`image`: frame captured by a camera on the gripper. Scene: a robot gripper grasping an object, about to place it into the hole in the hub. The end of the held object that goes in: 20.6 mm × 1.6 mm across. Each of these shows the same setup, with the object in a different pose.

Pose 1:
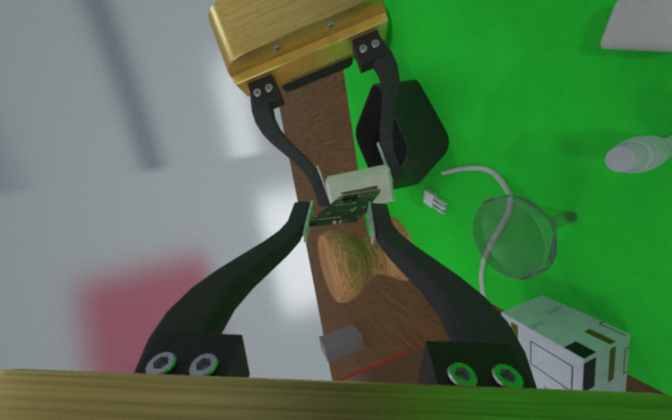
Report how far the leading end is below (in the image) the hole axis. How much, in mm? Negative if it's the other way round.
-2.2
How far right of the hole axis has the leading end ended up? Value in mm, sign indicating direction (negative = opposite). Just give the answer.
0.0
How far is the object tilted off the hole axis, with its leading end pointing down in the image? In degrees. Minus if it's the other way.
-4
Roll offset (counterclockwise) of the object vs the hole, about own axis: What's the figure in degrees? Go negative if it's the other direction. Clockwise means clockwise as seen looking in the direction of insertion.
0

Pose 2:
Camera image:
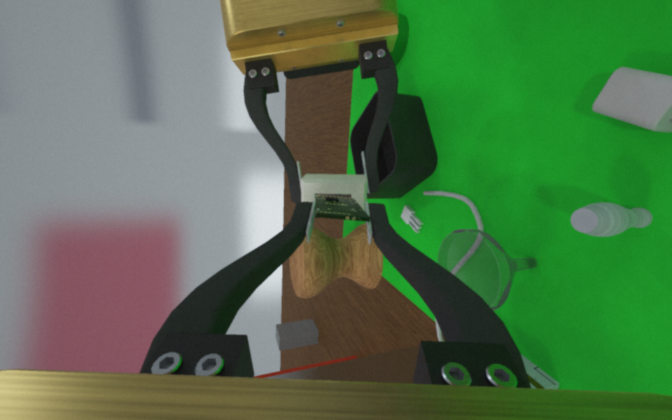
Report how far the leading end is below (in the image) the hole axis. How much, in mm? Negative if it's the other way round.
-1.9
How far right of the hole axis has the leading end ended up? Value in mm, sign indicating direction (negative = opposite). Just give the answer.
+1.3
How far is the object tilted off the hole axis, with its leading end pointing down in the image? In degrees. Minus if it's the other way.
+3
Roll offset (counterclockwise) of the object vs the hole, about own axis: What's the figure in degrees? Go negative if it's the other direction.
-5

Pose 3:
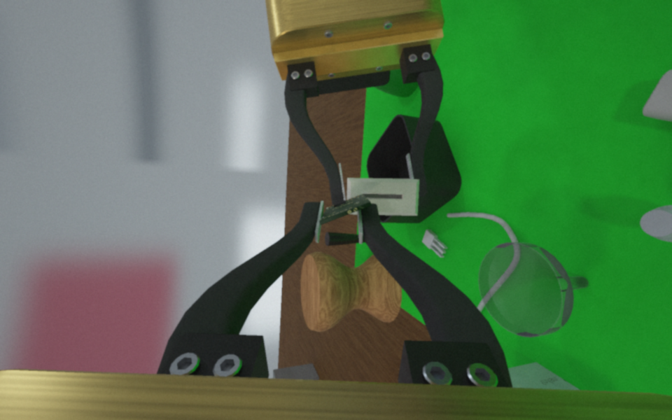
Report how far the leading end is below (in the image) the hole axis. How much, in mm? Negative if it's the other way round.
+3.0
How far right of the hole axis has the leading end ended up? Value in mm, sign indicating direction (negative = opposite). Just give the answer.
-20.0
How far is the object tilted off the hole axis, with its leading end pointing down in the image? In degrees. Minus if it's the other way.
0
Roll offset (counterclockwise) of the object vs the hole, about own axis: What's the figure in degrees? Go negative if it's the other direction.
+22

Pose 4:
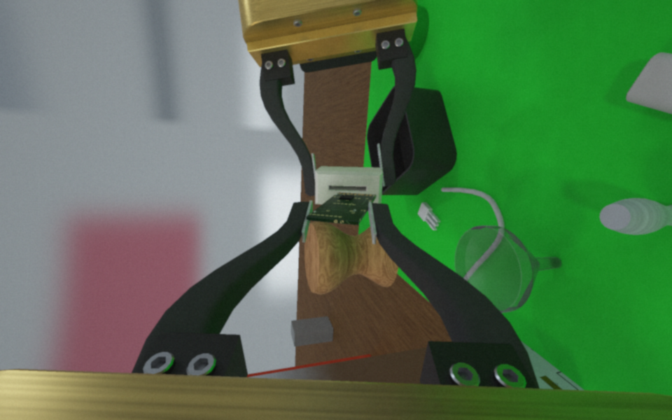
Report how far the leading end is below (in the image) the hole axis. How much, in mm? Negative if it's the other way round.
+1.0
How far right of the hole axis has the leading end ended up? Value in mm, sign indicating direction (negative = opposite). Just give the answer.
+5.6
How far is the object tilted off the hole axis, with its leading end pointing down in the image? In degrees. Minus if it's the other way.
-1
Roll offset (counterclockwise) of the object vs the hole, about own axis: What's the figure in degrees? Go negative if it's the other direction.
0

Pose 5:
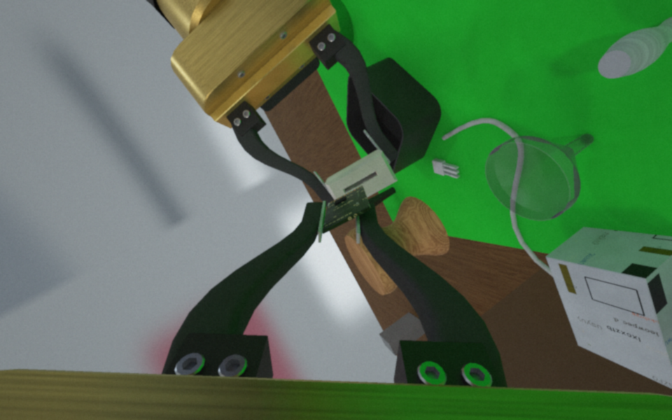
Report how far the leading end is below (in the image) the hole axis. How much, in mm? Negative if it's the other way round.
+4.4
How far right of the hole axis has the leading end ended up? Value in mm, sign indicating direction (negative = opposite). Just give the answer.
-8.5
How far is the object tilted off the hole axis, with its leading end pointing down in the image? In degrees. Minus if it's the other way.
0
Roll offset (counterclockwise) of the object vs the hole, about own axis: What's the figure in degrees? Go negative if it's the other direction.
-1

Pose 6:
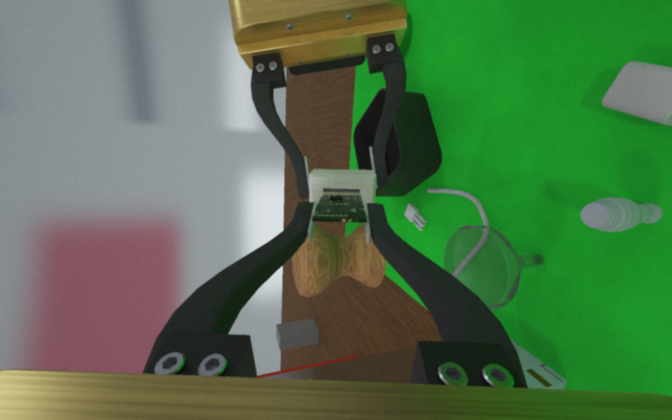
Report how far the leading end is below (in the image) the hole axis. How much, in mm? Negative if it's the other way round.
0.0
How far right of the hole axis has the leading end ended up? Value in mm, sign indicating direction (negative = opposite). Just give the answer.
0.0
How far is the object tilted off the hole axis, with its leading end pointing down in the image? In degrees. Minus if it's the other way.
0
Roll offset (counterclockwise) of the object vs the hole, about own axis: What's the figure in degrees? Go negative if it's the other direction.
0
